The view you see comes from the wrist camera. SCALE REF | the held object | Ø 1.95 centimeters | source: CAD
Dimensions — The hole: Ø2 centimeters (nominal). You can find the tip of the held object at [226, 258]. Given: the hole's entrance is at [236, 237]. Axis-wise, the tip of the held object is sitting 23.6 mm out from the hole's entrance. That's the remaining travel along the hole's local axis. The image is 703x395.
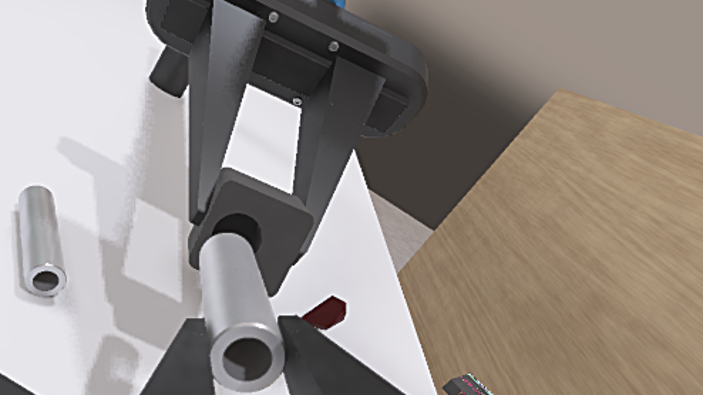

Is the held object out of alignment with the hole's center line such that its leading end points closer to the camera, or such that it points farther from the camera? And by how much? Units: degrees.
0.0 deg

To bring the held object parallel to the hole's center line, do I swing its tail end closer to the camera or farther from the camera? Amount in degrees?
0.0 deg

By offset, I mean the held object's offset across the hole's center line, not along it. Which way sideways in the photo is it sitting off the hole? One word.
left

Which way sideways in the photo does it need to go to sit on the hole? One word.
right

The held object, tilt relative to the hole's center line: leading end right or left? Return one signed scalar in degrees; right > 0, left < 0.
0.0
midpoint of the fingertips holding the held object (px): [241, 332]
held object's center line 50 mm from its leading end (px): [238, 319]
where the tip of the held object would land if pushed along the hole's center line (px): [222, 238]
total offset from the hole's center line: 5.7 mm
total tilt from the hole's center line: 0.0 deg
